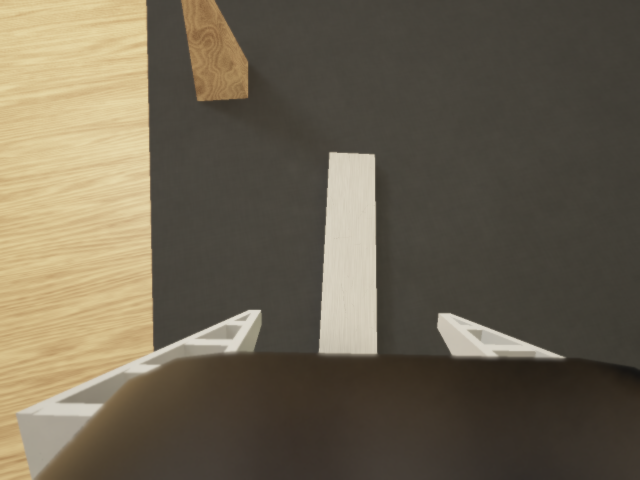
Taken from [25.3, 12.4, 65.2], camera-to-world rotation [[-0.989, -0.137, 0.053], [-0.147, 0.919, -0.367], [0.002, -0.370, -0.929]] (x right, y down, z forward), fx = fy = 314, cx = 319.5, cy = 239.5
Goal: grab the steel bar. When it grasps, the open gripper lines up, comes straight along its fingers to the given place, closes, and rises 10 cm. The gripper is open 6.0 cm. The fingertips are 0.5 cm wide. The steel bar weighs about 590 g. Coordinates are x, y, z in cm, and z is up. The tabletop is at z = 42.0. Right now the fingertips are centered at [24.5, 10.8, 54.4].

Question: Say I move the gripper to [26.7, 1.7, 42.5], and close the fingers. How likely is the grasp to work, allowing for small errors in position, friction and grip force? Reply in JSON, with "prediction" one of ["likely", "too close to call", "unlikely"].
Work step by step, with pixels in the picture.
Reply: Open fingertips: [284, 219] and [359, 220]
Their height above the table: 0.5 cm
Way in: a finger hits the steel bar at [360, 226].
Answer: {"prediction": "unlikely"}

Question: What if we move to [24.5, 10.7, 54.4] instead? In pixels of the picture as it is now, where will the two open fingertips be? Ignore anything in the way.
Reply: [261, 315] and [438, 318]

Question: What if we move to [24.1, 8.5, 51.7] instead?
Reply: [292, 274] and [427, 277]

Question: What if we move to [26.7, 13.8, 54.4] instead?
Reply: [168, 404] and [363, 408]

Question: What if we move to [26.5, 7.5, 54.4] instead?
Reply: [227, 222] and [384, 224]

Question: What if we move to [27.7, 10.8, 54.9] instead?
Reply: [163, 300] and [344, 303]

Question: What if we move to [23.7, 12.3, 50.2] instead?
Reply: [286, 366] and [422, 369]

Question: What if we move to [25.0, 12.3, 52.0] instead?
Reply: [251, 361] and [404, 364]
